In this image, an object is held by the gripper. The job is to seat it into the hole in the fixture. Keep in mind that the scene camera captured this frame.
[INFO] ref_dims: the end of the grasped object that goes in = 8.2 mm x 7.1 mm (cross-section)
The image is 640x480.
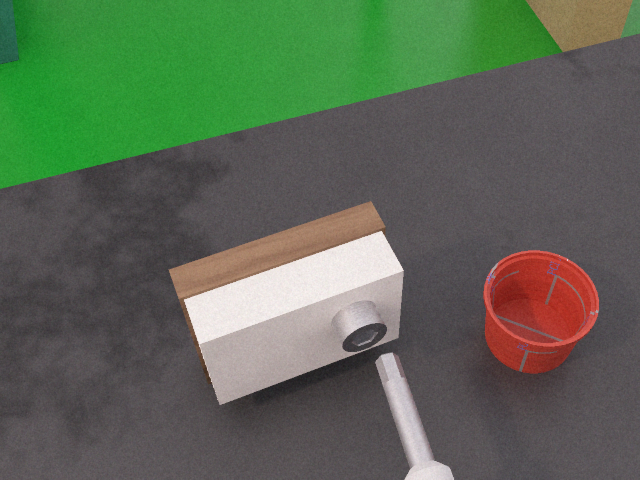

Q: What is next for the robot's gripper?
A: Swing the object's tail end 7.1 degrees to the right and 2.5 degrees further from the camera, pivoting on its tip. Twist it 2.1 degrees clockwise, as seen from its tail end. Move the object 3.6 mm to the left and 0.6 mm further from the camera. Then guide it straight in.

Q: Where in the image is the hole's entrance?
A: (364, 337)

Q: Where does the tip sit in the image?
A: (386, 357)

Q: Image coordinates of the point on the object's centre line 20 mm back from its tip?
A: (404, 410)

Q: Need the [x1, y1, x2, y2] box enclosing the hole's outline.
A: [353, 330, 375, 345]

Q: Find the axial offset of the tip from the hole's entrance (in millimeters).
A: 10.6

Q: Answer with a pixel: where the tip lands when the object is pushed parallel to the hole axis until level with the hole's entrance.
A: (373, 332)
